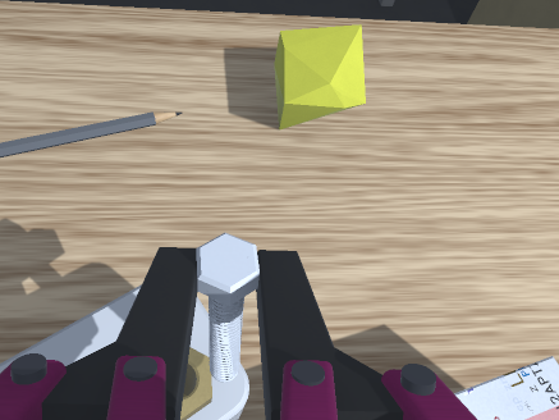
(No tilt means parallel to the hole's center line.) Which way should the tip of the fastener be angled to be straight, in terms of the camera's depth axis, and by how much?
Away from the camera, 6°

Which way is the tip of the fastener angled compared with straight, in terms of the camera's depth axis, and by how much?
Toward the camera, 6°

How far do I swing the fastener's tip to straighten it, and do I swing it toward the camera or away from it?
6°, away from the camera

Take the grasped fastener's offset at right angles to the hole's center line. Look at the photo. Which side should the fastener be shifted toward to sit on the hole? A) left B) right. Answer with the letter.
A

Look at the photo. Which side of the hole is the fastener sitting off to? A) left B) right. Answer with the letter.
B

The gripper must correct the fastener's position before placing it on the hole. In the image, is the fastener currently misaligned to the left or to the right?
To the right

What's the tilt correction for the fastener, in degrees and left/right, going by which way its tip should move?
5° left
